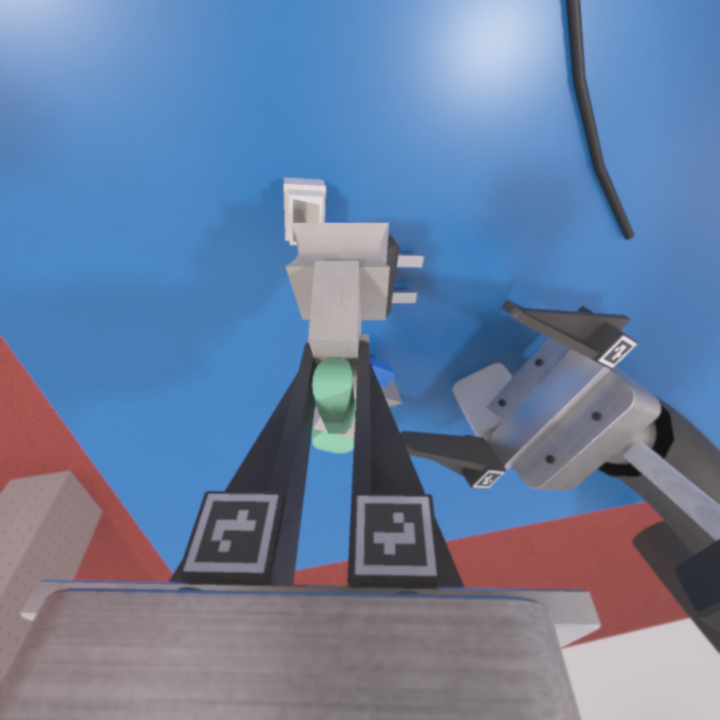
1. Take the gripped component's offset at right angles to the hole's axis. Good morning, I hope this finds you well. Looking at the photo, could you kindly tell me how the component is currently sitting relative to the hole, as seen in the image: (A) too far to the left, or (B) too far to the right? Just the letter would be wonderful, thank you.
B
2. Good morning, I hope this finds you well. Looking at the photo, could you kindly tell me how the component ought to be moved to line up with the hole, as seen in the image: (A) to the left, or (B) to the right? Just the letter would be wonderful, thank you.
A
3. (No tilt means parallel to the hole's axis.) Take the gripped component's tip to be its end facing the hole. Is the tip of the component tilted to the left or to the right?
The tip is tilted to the right.
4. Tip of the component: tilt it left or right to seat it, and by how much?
Left by 15°
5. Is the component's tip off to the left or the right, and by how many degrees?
The right, 15°
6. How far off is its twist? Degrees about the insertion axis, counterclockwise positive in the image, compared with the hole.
+8
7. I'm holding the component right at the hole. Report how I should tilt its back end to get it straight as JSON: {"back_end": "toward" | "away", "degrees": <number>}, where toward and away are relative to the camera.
{"back_end": "toward", "degrees": 28}
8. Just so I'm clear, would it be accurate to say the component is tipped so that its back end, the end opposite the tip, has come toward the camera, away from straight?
No
